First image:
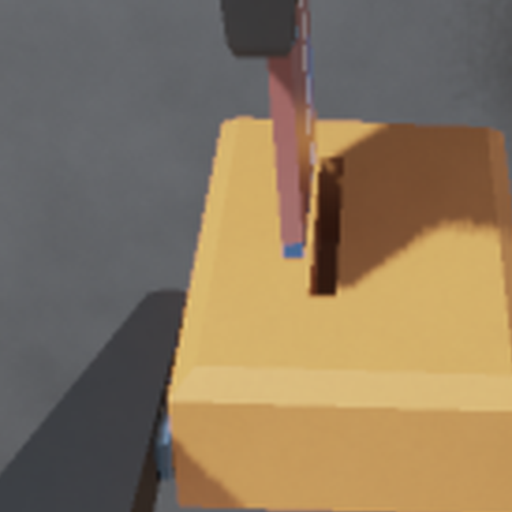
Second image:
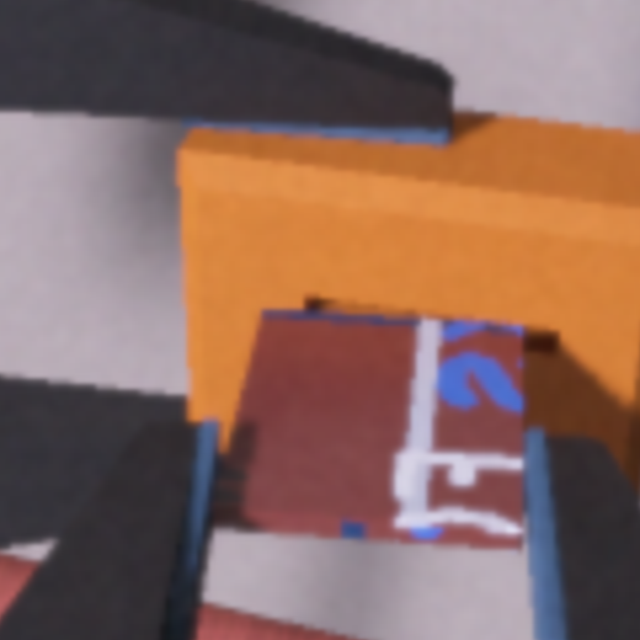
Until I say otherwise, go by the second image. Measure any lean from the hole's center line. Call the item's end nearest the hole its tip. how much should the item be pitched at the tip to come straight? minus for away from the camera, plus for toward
+5°
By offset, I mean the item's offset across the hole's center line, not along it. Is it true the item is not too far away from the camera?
Yes
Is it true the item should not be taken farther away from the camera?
No
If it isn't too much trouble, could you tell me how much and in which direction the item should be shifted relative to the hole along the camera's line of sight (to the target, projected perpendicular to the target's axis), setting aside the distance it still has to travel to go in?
2 mm away from the camera
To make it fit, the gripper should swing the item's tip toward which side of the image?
Right
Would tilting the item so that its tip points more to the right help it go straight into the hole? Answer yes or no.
yes
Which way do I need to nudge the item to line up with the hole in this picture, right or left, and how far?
Right, 3 mm
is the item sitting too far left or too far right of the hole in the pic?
too far left
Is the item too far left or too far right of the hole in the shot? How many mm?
Left, 3 mm
